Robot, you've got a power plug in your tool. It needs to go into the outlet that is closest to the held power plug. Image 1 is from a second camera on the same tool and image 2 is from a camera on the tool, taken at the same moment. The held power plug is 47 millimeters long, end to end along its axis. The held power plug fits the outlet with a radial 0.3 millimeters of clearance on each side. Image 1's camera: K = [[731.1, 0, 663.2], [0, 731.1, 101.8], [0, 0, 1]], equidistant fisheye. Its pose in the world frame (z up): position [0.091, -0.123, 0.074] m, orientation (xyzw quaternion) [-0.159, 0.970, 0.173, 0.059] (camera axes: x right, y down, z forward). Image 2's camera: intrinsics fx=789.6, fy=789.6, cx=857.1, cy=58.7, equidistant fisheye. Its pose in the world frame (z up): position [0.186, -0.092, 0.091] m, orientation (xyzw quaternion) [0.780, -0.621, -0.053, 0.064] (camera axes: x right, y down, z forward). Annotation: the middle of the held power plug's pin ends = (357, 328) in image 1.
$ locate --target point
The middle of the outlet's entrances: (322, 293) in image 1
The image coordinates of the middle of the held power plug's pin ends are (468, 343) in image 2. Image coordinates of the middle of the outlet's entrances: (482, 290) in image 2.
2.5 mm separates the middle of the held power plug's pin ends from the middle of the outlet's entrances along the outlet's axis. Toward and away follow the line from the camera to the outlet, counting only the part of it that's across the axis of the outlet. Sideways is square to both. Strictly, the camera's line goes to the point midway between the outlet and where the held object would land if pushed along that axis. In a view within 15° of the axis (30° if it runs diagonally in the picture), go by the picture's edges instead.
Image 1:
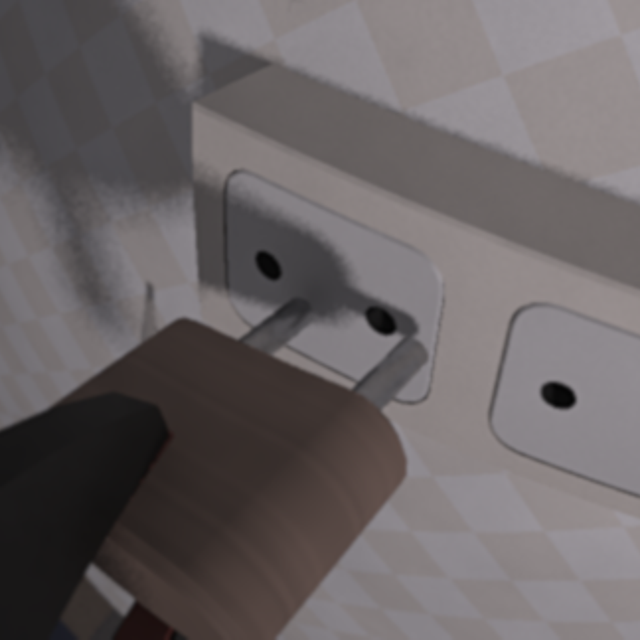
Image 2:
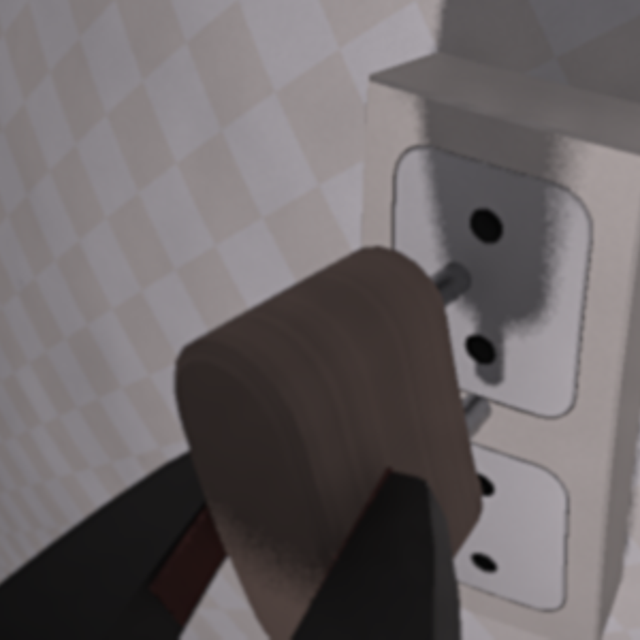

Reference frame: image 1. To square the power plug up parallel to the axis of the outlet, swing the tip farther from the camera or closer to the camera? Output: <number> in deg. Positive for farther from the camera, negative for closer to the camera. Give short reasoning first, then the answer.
If it were straight, the power plug would be seen about 50° from end-on
It's seen about 52° from end-on
Its rear end leans 52 - 50 = 2° farther from the camera, so its tip points closer to the camera
So: 2

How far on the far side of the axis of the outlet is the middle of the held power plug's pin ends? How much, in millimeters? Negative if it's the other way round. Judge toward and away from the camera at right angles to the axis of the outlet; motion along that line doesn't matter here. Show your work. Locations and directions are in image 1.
Image 1: tip at (357, 328), outlet at (322, 293)
Image 2: tip at (468, 343), outlet at (482, 290)
Let g be the gap along the axis, d the offset away from image 1's camera, and s the offset downward in image 1
s ≈ 6.8 mm
In image 1 it looks -0.1 mm out along the axis: 0.76 g + 0.65 d - 0.03 s = -0.1
In image 2 it looks 3.5 mm across the axis (down is positive): -0.99 d + 0.11 s = 3.5
Solving: g = 2.5 mm, d = -2.8 mm
So: -2.8

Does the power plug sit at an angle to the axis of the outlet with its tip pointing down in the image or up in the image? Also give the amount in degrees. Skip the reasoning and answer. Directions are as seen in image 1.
5° down

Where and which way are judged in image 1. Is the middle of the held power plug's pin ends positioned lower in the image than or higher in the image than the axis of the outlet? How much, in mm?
6.8 mm lower

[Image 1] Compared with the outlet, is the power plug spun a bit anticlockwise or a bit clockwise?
anticlockwise
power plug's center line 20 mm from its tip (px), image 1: (262, 413)
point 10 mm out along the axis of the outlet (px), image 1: (282, 332)
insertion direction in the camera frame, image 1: [0.17, -0.32, 0.93]
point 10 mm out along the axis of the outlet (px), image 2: (448, 325)
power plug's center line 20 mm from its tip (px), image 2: (397, 411)
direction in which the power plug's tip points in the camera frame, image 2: [-0.03, -0.07, 1.00]
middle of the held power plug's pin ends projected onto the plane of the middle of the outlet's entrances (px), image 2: (475, 334)
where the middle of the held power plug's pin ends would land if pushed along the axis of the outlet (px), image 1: (366, 318)

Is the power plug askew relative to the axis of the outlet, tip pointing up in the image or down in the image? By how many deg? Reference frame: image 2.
3° down

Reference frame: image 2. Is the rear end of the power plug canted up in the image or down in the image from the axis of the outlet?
up
